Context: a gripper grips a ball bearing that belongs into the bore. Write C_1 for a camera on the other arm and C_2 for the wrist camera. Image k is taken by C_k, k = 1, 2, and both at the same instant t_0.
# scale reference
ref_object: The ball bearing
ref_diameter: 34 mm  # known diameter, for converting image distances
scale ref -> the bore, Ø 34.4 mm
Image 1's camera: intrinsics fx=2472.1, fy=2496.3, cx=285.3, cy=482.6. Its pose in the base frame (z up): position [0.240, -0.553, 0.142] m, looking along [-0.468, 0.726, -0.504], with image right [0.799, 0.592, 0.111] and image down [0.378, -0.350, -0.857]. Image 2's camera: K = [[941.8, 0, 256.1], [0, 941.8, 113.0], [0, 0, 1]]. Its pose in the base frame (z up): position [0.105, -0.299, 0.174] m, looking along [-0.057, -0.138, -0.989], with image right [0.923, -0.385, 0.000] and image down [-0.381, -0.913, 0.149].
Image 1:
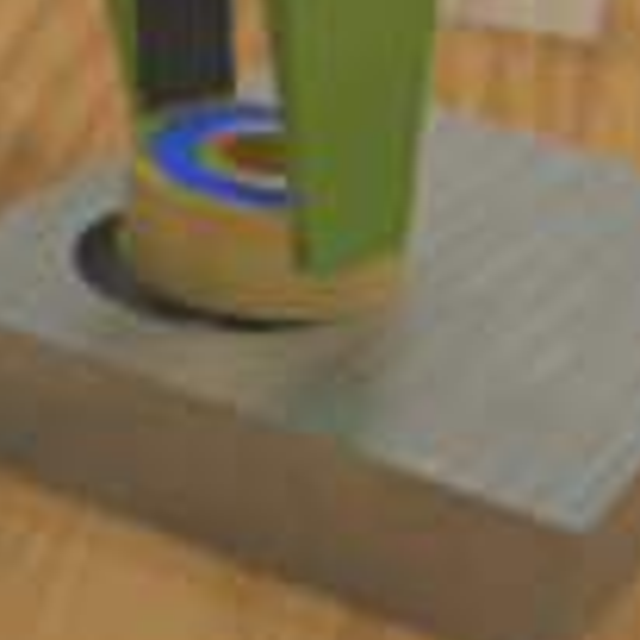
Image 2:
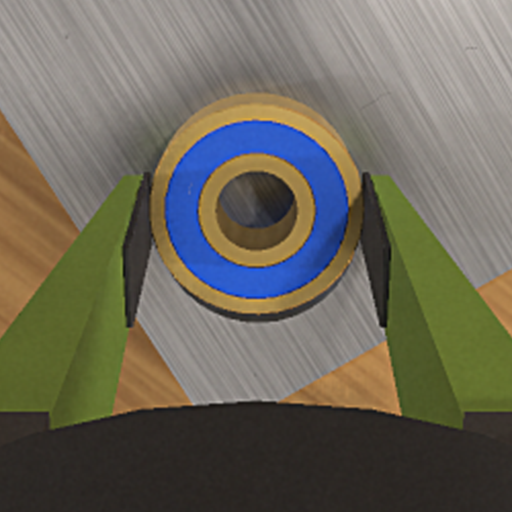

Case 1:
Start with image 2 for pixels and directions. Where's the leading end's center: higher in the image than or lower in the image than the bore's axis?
higher
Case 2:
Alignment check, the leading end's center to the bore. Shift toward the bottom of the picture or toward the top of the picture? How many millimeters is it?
6.2 mm down
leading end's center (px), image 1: (262, 253)
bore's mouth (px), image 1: (218, 263)
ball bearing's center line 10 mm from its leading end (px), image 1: (271, 174)
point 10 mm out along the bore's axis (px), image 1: (226, 184)
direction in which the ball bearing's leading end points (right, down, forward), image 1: [-0.10, 0.86, 0.51]
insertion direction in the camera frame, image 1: [-0.11, 0.86, 0.50]
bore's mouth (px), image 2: (258, 227)
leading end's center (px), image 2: (256, 191)
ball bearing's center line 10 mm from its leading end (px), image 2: (256, 206)
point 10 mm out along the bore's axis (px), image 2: (258, 243)
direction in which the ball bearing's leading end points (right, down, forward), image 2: [0.00, -0.16, 0.99]
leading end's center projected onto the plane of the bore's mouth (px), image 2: (256, 191)
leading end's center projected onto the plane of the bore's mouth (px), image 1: (262, 255)
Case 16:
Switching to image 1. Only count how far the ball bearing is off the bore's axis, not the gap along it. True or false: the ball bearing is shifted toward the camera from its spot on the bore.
False
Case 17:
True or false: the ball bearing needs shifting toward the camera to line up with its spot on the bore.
True
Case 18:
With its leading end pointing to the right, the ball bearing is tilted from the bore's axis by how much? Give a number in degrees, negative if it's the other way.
0
